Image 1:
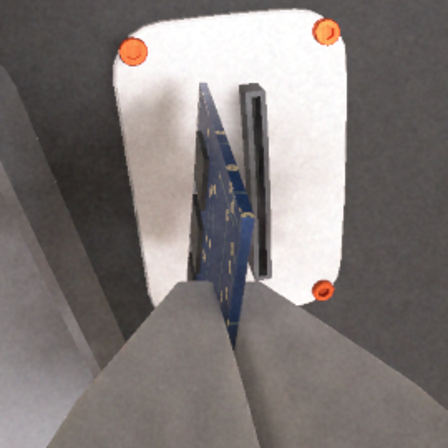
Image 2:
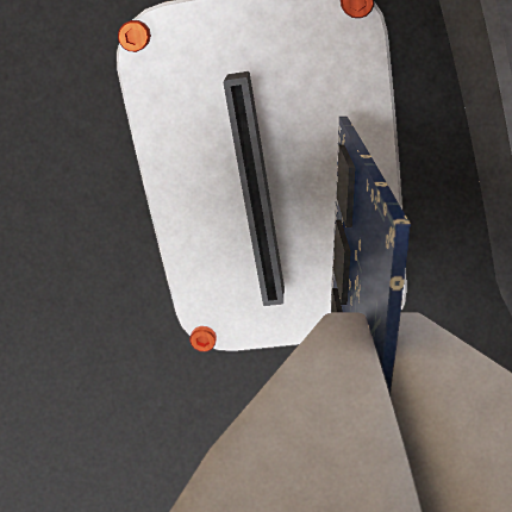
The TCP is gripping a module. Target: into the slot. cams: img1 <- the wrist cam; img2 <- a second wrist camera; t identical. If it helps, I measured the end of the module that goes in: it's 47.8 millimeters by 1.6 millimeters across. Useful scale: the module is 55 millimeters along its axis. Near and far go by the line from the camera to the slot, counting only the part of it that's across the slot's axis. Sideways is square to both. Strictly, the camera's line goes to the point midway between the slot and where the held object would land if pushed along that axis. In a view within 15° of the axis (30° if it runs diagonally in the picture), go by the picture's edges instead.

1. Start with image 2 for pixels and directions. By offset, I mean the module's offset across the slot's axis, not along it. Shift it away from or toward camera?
Toward
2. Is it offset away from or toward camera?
Away
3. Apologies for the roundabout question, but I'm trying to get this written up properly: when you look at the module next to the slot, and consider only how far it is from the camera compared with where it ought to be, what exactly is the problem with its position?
It's too far from the camera
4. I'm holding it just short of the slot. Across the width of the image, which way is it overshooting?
To the right.
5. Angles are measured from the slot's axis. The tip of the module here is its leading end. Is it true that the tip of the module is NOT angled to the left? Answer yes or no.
no
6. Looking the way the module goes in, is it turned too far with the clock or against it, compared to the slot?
With it
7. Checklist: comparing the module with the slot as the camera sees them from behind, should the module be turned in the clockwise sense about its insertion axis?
No
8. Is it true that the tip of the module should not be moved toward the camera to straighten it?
No
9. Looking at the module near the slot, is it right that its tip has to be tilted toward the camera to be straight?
Yes
